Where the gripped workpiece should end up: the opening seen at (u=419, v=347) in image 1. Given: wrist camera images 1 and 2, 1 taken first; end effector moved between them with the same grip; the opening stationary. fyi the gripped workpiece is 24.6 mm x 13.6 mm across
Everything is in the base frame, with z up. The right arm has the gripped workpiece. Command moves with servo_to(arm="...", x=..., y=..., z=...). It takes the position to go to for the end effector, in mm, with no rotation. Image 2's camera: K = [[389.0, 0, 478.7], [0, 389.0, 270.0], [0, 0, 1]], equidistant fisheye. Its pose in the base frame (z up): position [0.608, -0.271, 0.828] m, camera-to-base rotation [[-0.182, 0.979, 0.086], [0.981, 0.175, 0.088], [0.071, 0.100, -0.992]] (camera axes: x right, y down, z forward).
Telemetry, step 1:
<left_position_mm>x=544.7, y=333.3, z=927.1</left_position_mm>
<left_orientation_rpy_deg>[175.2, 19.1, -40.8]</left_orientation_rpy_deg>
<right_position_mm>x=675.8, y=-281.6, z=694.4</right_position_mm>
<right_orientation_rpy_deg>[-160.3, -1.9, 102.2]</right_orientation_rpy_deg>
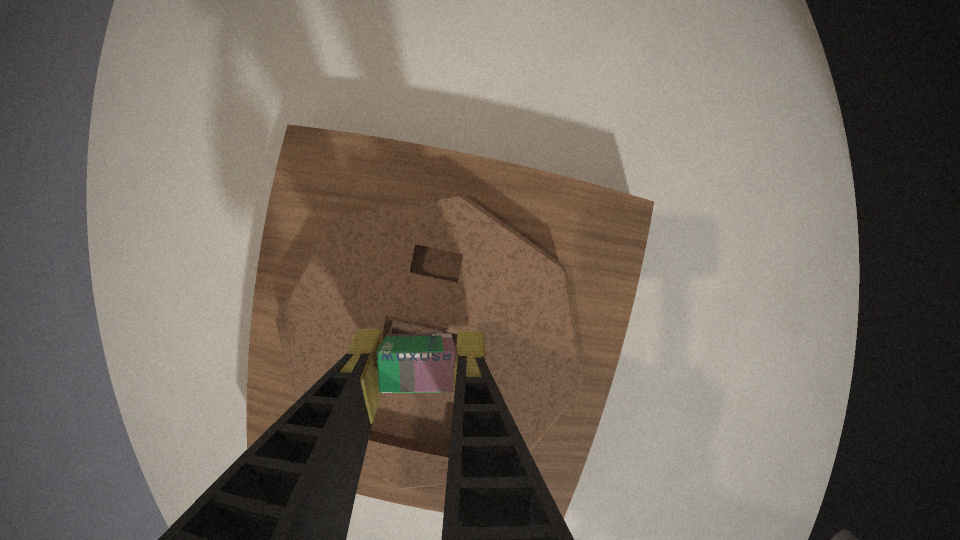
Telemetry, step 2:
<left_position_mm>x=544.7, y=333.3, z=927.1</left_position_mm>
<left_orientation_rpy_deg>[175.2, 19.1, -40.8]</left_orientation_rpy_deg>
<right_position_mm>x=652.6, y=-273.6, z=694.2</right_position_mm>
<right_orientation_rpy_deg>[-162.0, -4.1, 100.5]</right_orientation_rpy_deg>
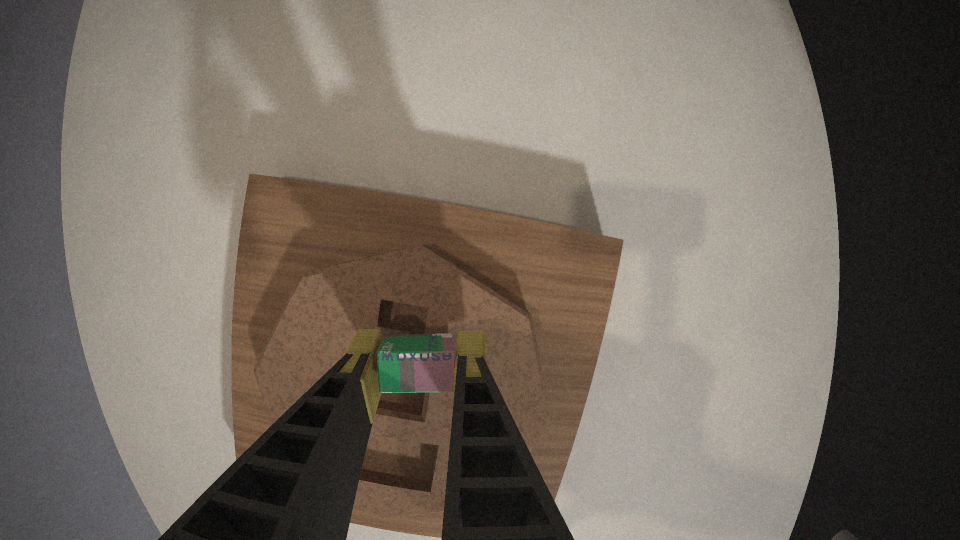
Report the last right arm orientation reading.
[-162.0, -4.1, 100.5]
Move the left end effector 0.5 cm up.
servo_to(arm="left", x=544.7, y=333.3, z=932.1)
